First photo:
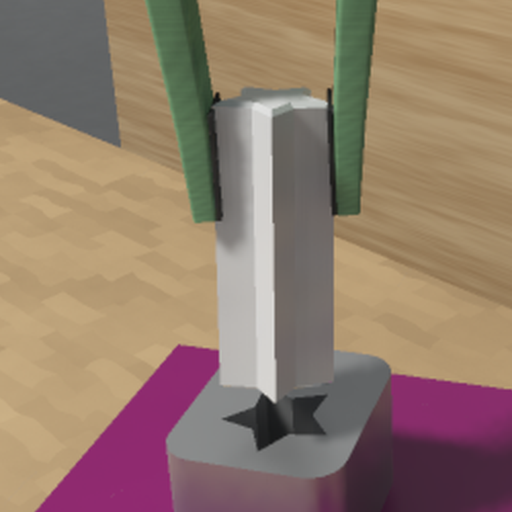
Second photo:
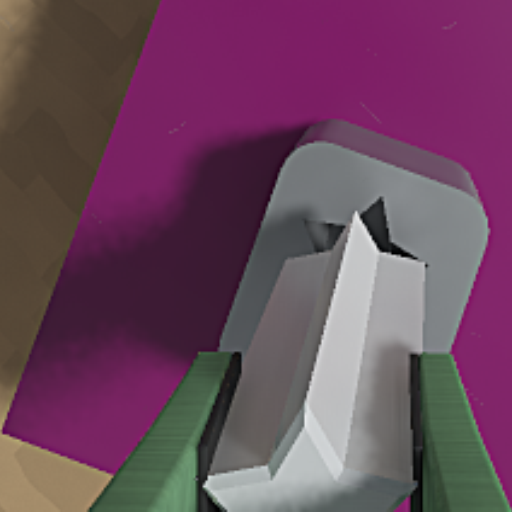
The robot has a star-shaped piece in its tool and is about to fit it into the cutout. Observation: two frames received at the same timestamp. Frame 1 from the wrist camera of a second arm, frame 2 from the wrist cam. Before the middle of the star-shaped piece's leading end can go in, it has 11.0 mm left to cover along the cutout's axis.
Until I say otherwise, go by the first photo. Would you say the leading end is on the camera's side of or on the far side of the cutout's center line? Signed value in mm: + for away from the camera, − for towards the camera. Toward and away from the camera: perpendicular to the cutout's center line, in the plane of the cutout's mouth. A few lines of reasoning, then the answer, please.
The first photo: leading end at (277, 379), cutout at (280, 416)
The second photo: leading end at (355, 280), cutout at (358, 263)
Let g be the gap along the axis, d the offset away from the first photo's camera, and s the offset to the right in the first photo
s ≈ 0.1 mm
In the first photo it looks 9.1 mm out along the axis: 0.82 g + 0.58 d = 9.1
In the second photo it looks 3.2 mm out along the axis: 0.27 g + 0.94 d + 0.21 s = 3.2
Solving: g = 10.9 mm, d = 0.2 mm
Final answer: 0.2
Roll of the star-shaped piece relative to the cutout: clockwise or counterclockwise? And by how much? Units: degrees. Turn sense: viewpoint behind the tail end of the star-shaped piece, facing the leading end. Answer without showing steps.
counterclockwise, 19 deg
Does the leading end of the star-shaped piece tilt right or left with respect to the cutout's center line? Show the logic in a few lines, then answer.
Leading end at (277, 379)
50 mm back along its center line: (275, 187)
If it were straight, that would be at (265, 195)
The difference has a component of 9.9 px right
At about 4.37 px/mm, that's 9.9 / 4.37 = 2.3 mm
Its tail end leans asin(2.3 / 50) = 3° that way, so its leading end points left
Final answer: left
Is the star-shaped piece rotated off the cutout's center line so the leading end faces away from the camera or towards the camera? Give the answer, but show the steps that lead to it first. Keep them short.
Leading end at (277, 379)
50 mm back along its center line: (275, 187)
If it were straight, that would be at (265, 195)
The difference has a component of 8.4 px away from the camera
At about 1.75 px/mm, that's 8.4 / 1.75 = 4.8 mm
Its tail end leans asin(4.8 / 50) = 6° that way, so its leading end points towards the camera
Final answer: towards
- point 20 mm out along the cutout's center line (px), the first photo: (275, 348)
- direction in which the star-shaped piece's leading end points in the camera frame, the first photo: [-0.03, 0.96, 0.29]
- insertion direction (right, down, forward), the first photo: [-0.01, 0.92, 0.39]
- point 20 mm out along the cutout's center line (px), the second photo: (353, 294)
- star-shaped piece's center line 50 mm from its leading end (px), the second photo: (325, 422)
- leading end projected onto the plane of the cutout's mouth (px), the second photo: (358, 264)
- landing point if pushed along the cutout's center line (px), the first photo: (280, 415)
